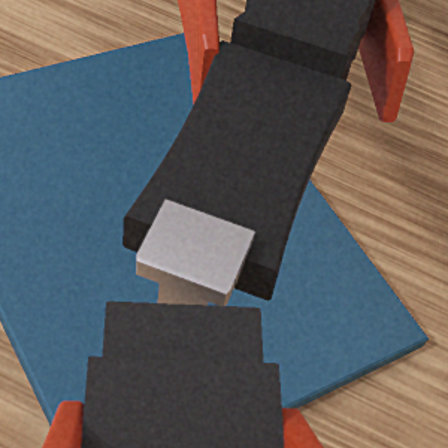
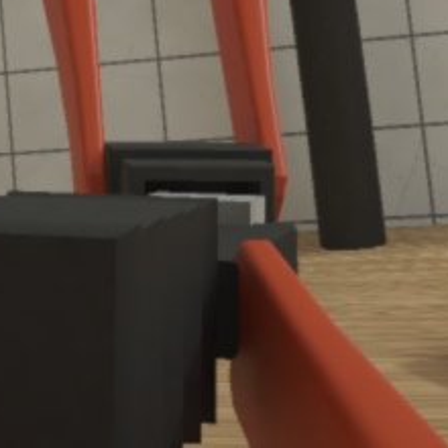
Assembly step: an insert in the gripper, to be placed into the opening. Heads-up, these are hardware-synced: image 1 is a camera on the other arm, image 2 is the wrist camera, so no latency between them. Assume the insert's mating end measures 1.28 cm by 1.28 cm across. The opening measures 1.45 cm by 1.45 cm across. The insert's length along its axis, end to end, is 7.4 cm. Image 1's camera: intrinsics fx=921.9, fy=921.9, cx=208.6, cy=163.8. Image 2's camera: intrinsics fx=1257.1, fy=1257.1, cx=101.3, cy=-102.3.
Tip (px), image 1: (177, 301)
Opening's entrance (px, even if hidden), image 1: (178, 341)
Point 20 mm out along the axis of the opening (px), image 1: (179, 215)
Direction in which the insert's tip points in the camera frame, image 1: [-0.35, 0.71, -0.61]
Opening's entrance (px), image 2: (202, 240)
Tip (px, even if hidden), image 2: (211, 249)
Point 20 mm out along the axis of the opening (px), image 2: (233, 265)
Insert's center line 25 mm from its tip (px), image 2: (163, 274)
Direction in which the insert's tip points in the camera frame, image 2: [0.28, 0.16, 0.95]
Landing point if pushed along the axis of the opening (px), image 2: (203, 242)
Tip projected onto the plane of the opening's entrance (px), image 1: (177, 342)
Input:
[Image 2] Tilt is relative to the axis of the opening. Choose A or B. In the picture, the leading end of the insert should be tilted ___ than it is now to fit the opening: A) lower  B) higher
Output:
B
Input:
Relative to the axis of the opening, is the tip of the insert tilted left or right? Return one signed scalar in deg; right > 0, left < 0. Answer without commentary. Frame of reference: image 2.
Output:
21
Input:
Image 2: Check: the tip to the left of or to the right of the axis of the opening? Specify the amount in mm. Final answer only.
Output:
0.1 mm right
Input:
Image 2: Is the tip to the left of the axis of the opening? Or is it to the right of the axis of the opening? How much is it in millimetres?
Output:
0.1 mm right
